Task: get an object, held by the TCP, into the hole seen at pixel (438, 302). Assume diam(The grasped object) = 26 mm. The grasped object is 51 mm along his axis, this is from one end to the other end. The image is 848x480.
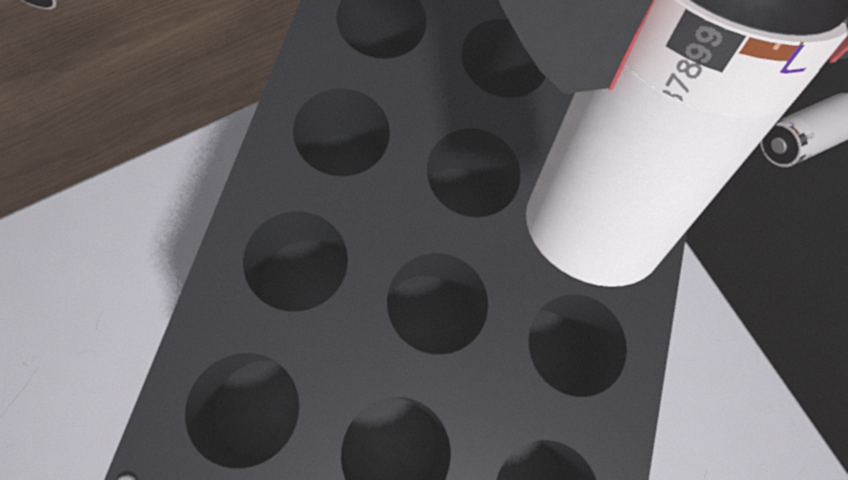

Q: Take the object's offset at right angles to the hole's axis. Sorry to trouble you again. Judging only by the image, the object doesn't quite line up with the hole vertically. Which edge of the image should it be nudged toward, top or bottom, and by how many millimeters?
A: Bottom, 7.0 mm

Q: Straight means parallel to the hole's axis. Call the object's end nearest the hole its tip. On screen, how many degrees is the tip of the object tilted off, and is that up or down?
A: 20.1°, down

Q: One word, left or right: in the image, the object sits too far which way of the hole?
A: right

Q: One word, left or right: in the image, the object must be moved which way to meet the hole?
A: left

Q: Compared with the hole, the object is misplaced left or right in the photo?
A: Right
